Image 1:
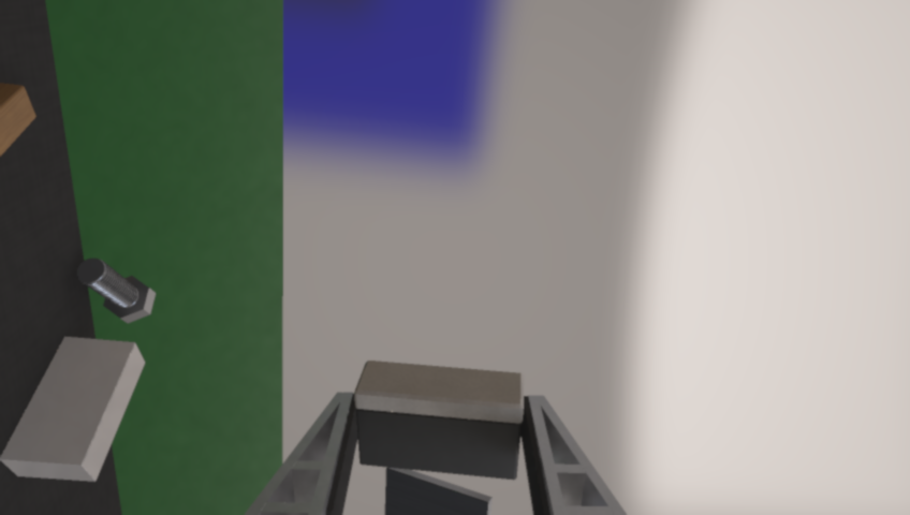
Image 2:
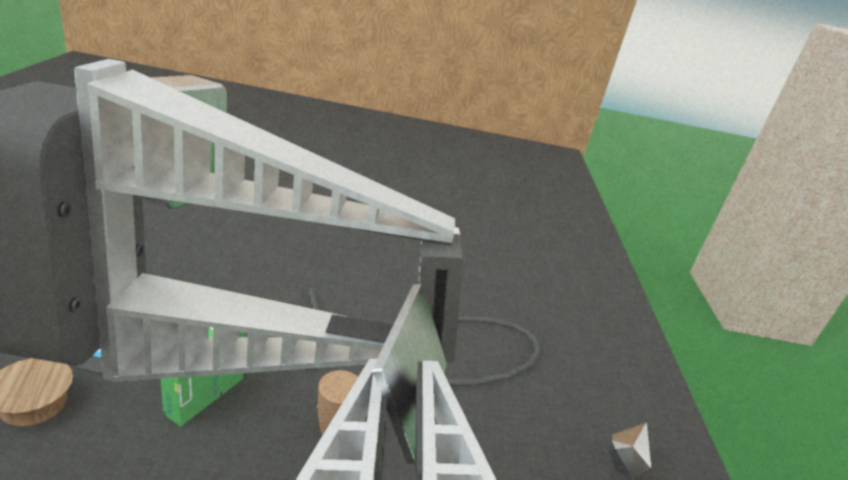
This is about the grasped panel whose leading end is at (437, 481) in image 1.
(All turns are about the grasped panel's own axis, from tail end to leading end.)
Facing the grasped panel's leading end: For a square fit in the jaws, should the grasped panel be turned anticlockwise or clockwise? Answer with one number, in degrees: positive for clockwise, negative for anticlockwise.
-19

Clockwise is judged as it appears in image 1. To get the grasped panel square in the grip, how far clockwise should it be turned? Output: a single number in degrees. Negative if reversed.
-19

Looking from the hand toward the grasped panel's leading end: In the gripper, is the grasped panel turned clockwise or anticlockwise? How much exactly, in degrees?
19° anticlockwise

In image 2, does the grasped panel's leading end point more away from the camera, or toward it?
away
